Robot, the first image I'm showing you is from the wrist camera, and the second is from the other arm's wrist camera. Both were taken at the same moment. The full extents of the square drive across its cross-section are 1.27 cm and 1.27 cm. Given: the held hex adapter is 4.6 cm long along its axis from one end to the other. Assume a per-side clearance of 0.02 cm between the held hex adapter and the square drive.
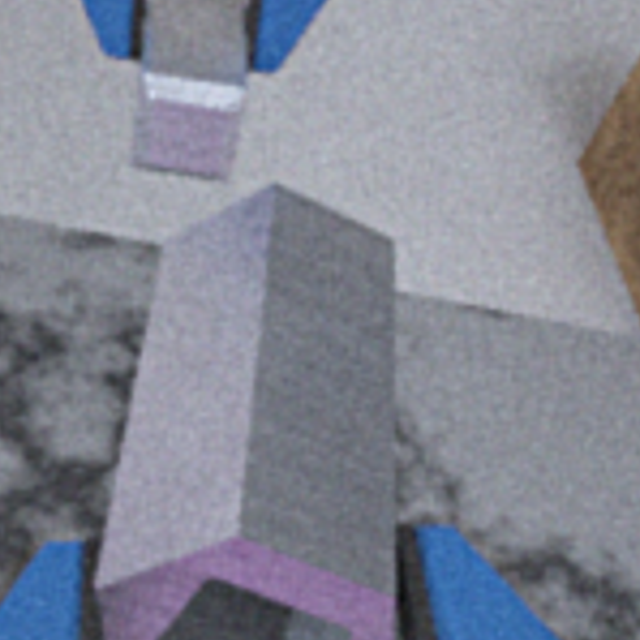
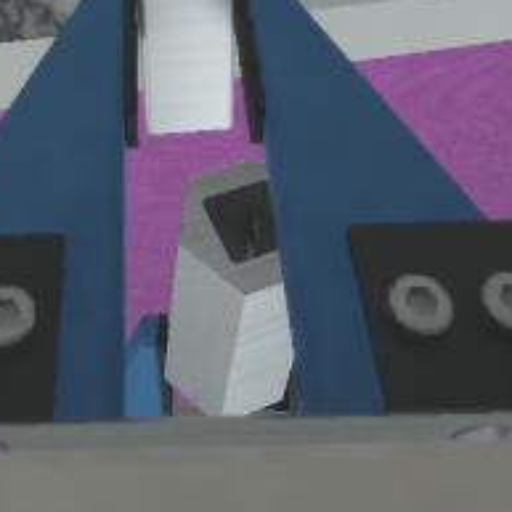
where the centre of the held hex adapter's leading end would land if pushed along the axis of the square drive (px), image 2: (254, 99)
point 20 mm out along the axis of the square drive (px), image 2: (188, 197)
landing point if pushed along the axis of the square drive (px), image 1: (273, 156)
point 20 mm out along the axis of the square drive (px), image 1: (183, 226)
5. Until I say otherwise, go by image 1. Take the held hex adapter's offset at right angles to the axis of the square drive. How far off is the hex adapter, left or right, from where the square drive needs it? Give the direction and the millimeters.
10 mm right
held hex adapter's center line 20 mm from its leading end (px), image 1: (268, 420)
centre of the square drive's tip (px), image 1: (187, 137)
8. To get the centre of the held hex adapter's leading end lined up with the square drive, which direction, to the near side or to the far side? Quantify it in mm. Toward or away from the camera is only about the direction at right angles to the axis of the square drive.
near side, 3 mm
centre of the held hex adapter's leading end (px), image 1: (280, 289)
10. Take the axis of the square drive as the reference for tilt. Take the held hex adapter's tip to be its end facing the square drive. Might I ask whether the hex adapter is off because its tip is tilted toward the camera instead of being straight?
Yes
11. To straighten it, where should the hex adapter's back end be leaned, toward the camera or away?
It should be leaned toward the camera.
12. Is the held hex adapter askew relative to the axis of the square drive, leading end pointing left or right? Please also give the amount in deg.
right, 5°
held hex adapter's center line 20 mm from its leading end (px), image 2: (238, 283)
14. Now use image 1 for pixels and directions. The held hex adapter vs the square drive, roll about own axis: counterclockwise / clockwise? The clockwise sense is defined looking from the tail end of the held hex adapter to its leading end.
clockwise
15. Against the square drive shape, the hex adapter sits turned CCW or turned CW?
CW
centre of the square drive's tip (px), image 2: (186, 109)
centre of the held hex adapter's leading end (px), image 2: (250, 220)
